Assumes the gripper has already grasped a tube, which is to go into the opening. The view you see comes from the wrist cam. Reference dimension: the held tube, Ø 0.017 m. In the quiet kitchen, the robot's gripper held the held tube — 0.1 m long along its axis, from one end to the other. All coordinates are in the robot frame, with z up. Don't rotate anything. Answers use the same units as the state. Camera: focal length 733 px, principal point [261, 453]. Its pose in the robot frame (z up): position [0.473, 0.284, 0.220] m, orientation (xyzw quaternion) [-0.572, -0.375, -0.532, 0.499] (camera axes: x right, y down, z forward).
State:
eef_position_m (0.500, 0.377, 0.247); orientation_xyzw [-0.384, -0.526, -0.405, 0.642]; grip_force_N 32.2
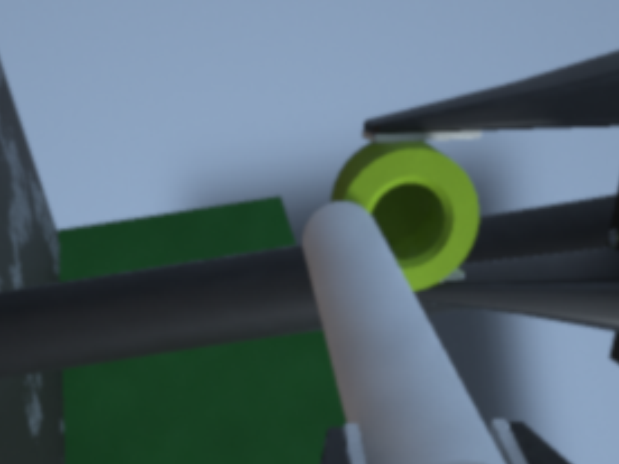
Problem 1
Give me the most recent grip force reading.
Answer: 32.2 N
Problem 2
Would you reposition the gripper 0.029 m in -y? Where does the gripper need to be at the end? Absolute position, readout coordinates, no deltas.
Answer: (0.500, 0.348, 0.247)
